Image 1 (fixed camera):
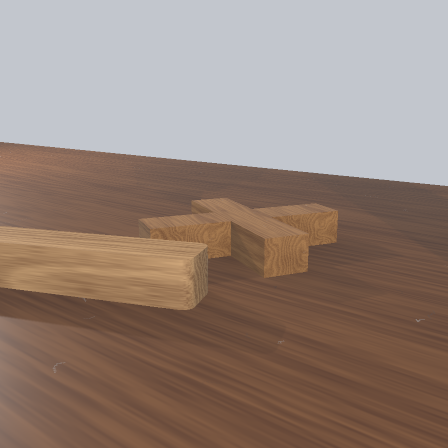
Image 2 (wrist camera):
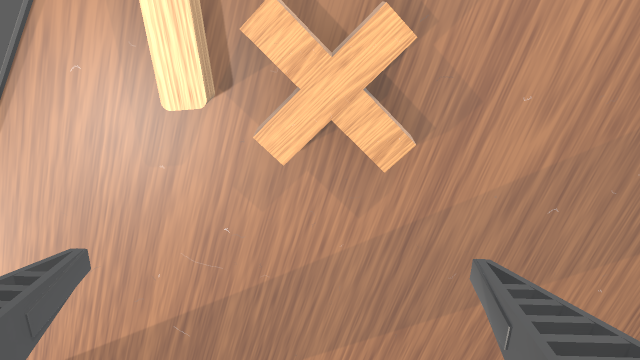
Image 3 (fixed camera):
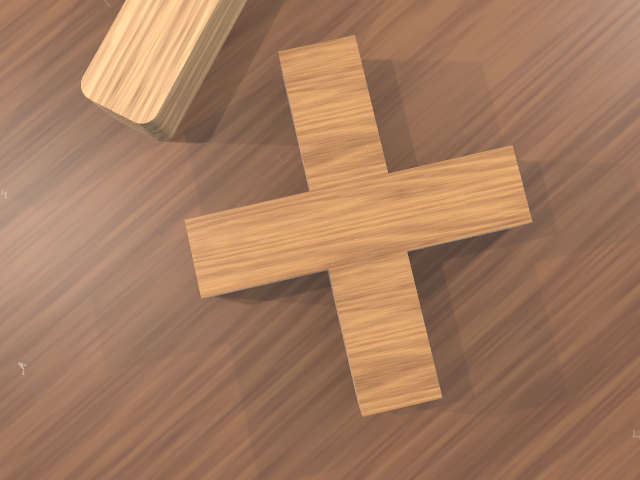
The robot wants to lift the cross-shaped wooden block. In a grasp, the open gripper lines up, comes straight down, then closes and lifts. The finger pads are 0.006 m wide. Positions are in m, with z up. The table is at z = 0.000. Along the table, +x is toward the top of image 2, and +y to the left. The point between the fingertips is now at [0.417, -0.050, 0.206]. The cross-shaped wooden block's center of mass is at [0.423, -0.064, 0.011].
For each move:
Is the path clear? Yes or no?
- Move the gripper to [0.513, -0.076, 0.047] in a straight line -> Yes
